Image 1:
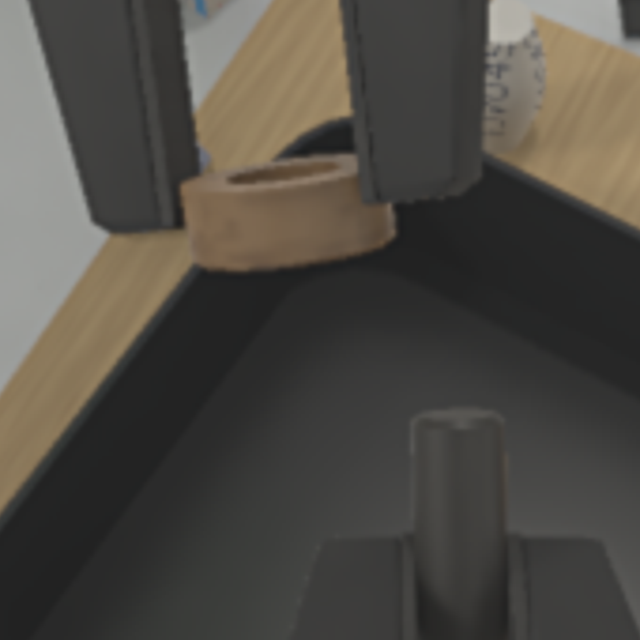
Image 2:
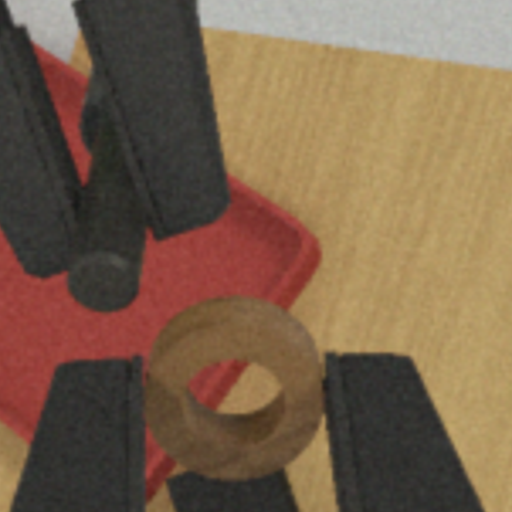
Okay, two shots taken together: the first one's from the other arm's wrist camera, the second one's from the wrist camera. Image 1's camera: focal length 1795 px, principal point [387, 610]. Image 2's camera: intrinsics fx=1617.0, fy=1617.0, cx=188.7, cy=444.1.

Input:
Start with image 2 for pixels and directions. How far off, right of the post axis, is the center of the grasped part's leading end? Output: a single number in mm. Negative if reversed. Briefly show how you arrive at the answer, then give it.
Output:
Leading end at [234, 371], post at [102, 287]
Gap along the axis ≈ 11.6 mm
Pushed straight on, it lands at [239, 290]
Its miss has a component of 136.8 px right
Scale that way ≈ 11.13 px/mm
Offset = 136.8 / 11.13 = 12.3 mm
Final answer: 12.3

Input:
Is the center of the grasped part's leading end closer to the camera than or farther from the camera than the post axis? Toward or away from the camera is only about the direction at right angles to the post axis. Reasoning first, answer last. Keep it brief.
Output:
Image 2: leading end at [234, 371], post at [102, 287]
Image 1: leading end at [293, 248], post at [457, 414]
Let g be the gap along the axis, d the offset away from image 2's camera, and s the offset to the right in image 2
s ≈ 12.3 mm
In image 2 it looks 5.0 mm out along the axis: 0.59 g + 0.8 d - 0.06 s = 5.0
In image 1 it looks 12.1 mm out along the axis: 0.99 g + 0.12 d + 0.06 s = 12.1
Solving: g = 11.6 mm, d = -1.4 mm
Final answer: closer

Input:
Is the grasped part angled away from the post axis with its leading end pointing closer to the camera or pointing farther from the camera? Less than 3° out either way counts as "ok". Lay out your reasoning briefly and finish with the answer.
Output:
If it were straight, the grasped part would be seen about 39° from end-on
It's seen about 30° from end-on
Its tail end leans 39 - 30 = 9° closer to the camera, so its leading end points farther from the camera
Final answer: farther
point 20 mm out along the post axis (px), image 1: [450, 121]
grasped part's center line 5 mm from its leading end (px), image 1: [284, 178]
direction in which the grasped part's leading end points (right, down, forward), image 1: [0.12, 0.93, 0.36]
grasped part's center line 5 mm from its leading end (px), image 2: [233, 402]
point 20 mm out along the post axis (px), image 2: [77, 432]
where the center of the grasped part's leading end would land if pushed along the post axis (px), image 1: [300, 409]

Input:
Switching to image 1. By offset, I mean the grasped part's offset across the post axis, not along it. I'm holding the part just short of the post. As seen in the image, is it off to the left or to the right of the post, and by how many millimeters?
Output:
To the left, 11.3 mm

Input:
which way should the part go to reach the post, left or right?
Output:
right

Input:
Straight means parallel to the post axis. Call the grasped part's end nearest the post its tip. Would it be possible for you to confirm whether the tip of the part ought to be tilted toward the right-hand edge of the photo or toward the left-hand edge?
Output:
It ought to be tilted toward the left-hand edge.
